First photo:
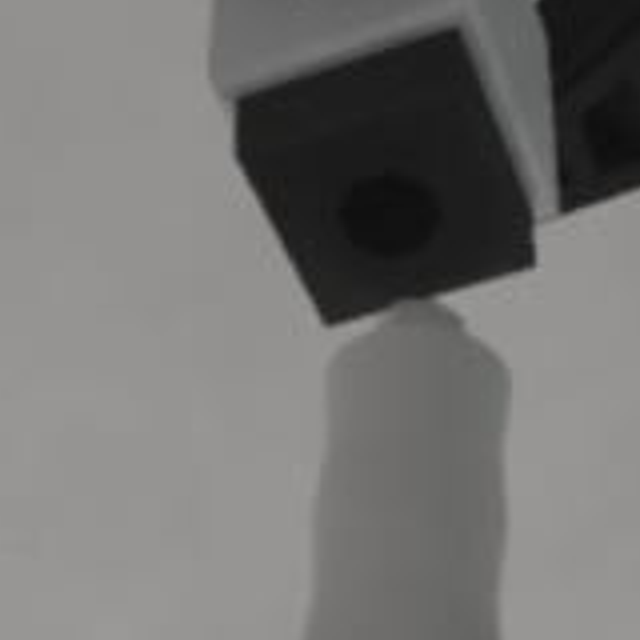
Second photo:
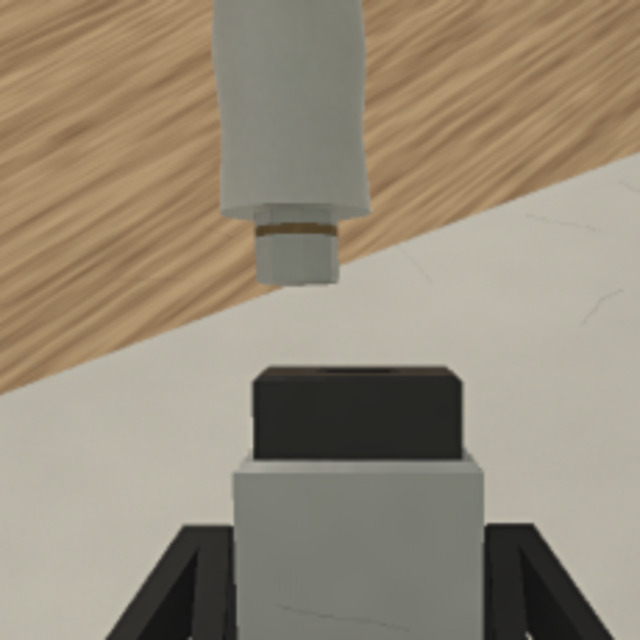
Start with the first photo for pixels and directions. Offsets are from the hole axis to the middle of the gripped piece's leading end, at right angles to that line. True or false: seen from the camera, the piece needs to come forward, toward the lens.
True
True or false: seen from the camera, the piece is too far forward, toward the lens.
False
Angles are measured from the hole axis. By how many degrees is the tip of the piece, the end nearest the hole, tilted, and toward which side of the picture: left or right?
3° to the right
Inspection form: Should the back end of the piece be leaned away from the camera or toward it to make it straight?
The back end should be leaned 2° toward the camera.
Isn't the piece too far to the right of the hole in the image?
Yes
